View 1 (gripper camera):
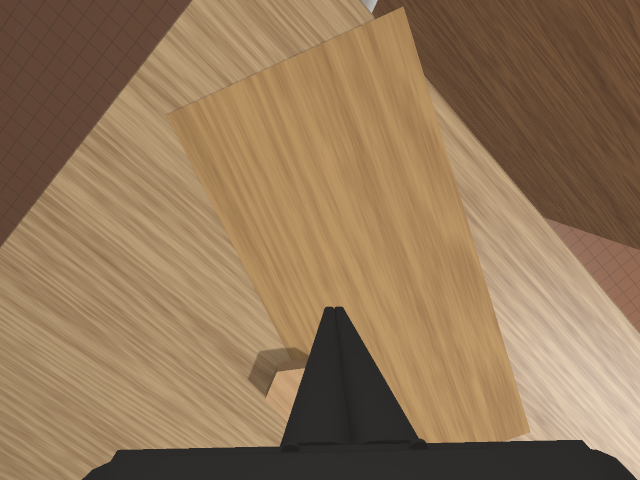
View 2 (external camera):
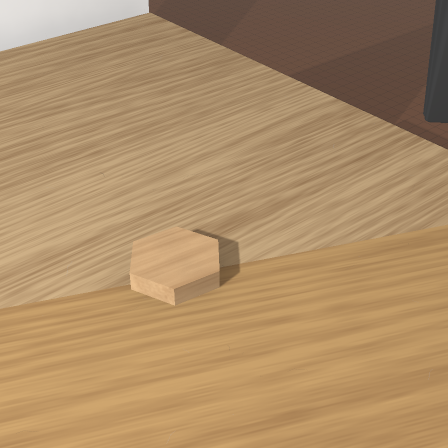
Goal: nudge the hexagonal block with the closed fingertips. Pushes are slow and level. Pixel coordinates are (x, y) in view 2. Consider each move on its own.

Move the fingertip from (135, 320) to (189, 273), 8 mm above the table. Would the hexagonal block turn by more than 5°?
Yes.

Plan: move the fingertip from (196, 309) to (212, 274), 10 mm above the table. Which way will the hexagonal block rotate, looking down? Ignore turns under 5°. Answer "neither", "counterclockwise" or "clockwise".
counterclockwise

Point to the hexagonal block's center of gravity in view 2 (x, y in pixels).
(175, 264)

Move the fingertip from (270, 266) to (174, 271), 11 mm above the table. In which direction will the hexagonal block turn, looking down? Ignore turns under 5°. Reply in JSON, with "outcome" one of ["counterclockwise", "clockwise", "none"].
{"outcome": "clockwise"}

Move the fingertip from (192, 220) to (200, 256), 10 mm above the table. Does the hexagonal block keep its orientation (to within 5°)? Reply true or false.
false

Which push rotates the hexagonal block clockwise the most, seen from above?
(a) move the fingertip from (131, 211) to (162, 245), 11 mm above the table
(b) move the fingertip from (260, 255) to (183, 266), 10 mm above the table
(b)
